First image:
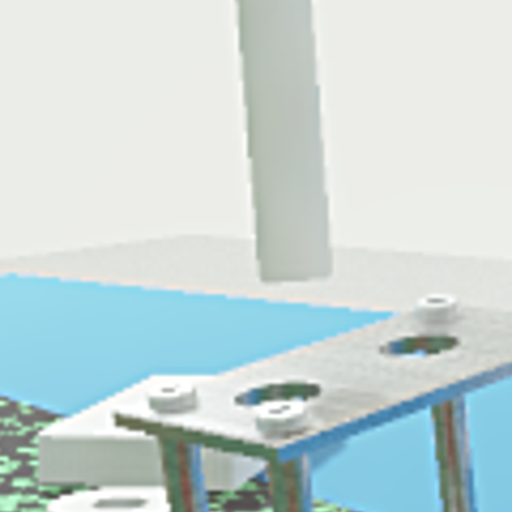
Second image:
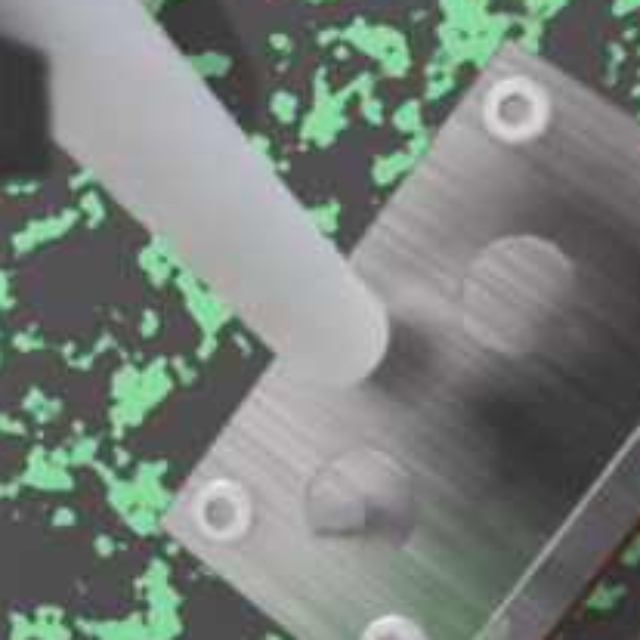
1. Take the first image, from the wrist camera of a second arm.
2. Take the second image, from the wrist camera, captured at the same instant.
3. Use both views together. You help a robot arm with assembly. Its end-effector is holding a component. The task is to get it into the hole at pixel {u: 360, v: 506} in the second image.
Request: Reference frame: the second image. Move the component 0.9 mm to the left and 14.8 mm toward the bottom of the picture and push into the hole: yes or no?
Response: No. Swing the component's rear end 11° toward the bottom of the picture, pivoting on its tip. Then make that move, and guide it straight in.
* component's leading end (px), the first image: [296, 280]
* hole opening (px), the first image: [278, 394]
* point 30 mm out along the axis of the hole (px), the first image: [246, 154]
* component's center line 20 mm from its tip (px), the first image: [283, 123]
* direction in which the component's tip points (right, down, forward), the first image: [0.07, 0.99, 0.10]
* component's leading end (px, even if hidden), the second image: [337, 338]
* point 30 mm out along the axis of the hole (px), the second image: [269, 500]
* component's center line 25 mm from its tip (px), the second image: [259, 252]
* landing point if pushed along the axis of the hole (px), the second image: [367, 349]
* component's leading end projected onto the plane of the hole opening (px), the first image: [306, 362]
